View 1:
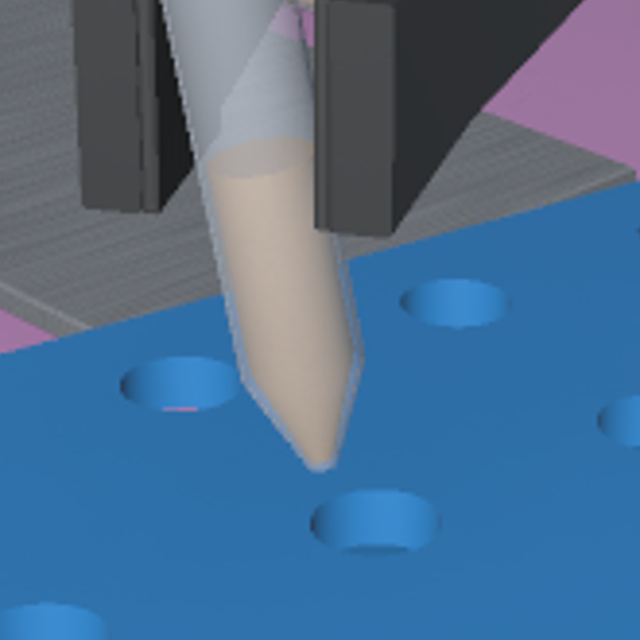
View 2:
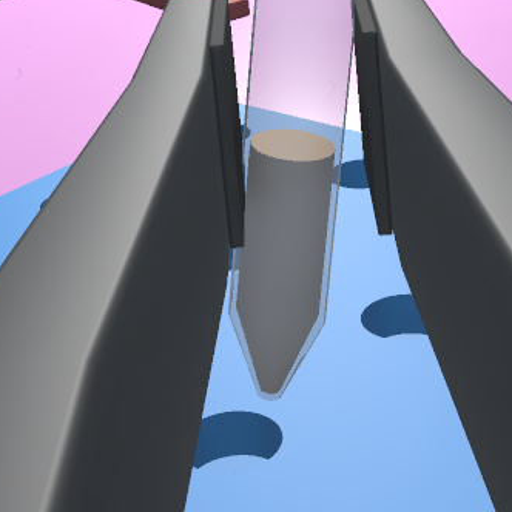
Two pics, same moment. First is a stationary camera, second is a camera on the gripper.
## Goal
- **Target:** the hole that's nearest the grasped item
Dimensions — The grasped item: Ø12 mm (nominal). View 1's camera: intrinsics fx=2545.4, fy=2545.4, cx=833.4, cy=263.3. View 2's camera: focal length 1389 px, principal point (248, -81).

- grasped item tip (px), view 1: (322, 464)
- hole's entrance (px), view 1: (376, 522)
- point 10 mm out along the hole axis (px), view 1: (377, 434)
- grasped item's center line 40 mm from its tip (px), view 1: (247, 86)
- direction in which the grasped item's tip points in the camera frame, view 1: [0.09, 0.91, 0.41]
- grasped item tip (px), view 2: (269, 394)
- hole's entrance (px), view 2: (230, 440)
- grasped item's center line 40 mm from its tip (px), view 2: (297, 88)
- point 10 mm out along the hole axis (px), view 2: (222, 369)
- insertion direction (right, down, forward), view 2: [0.09, 0.97, 0.22]
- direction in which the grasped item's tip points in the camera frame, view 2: [-0.08, 0.97, 0.21]
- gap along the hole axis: 0.6 cm
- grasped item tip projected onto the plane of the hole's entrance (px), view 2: (273, 437)
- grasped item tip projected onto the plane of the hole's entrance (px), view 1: (322, 516)
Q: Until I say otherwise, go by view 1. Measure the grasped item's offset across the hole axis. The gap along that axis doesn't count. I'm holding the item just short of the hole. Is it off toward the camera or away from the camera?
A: It's off away from the camera.
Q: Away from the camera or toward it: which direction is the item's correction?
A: Toward the camera.
